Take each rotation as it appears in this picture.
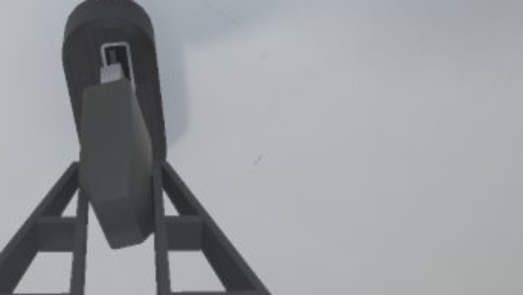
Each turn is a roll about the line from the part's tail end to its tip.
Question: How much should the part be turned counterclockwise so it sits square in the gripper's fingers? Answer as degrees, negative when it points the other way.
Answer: -17
